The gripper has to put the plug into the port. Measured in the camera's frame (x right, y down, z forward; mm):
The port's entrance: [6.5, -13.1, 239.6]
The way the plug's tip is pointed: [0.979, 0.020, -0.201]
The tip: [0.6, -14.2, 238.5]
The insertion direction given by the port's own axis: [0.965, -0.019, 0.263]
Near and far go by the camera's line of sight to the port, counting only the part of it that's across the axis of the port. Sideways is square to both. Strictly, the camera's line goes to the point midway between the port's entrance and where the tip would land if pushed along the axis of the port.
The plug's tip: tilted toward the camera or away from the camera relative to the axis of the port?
Toward
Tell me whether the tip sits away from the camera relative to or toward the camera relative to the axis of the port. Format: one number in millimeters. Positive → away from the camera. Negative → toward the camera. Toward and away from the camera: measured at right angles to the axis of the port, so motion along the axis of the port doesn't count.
0.6
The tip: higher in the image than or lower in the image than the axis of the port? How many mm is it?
Higher, 1.2 mm
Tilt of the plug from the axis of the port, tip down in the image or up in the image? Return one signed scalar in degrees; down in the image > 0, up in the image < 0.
1
